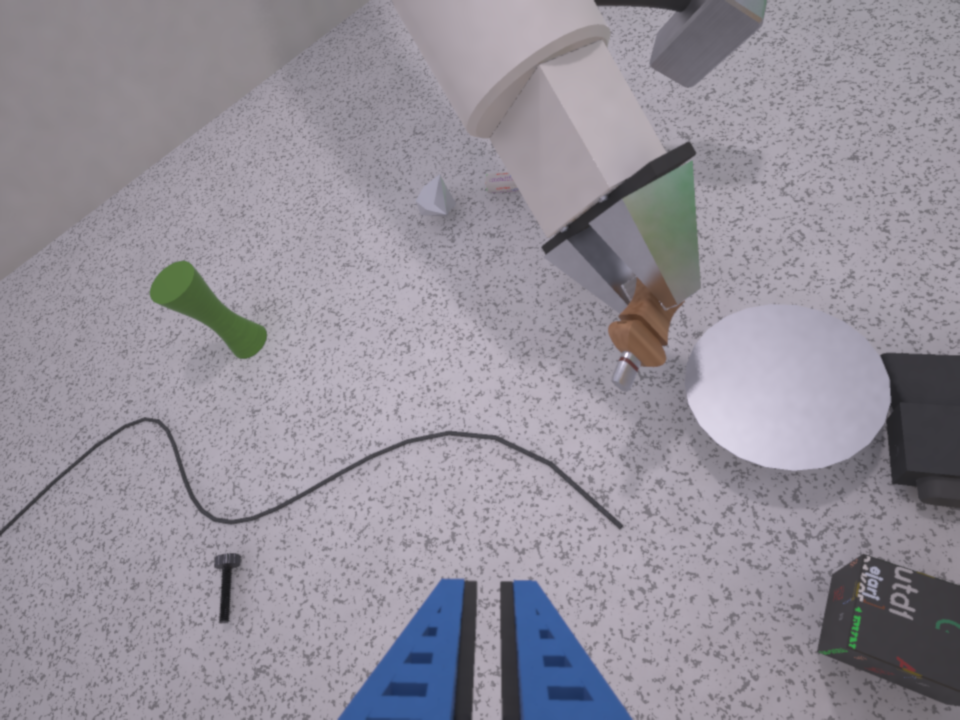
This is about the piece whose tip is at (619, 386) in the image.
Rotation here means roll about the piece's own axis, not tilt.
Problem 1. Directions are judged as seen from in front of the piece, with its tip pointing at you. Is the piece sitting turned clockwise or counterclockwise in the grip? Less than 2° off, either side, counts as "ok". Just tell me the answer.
Clockwise
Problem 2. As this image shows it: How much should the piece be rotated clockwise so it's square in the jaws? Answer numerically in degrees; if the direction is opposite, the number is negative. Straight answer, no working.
-20
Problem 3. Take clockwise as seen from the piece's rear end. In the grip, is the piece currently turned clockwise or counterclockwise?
Counterclockwise
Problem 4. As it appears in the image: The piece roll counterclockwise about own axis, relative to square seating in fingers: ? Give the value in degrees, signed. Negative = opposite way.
-20
